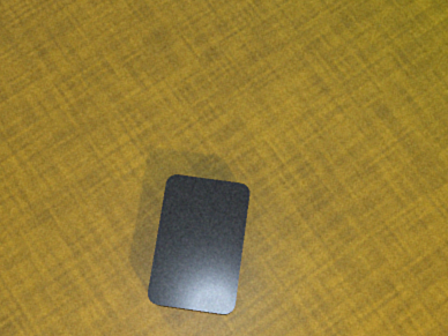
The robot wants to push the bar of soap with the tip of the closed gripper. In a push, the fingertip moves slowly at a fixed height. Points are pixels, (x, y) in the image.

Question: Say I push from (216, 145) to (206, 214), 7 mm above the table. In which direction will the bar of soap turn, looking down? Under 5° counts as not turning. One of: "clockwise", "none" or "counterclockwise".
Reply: none
